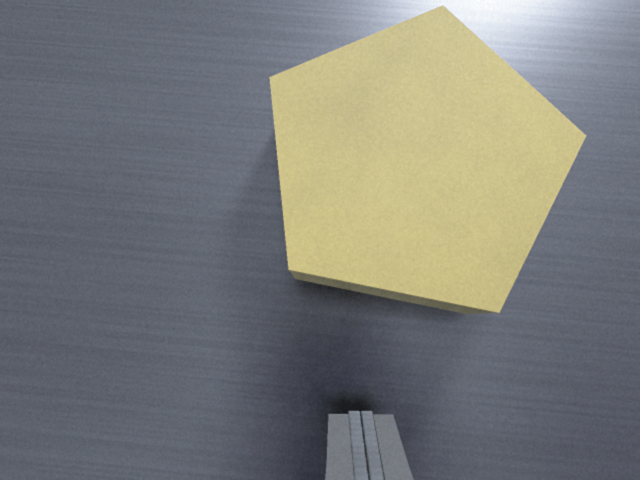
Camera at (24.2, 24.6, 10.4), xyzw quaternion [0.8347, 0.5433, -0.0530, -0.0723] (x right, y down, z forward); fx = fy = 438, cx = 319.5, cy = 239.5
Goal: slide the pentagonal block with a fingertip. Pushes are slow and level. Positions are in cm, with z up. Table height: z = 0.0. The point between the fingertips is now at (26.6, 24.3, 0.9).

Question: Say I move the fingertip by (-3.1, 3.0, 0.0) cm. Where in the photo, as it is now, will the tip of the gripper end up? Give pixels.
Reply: (421, 242)

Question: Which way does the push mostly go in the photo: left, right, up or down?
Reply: up

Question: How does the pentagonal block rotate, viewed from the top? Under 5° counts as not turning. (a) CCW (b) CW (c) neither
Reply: a

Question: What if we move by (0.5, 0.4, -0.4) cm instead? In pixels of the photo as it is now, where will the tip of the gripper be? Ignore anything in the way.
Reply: (385, 448)

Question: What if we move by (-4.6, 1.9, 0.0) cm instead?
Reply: (348, 201)

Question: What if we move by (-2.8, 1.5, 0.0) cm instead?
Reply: (369, 282)
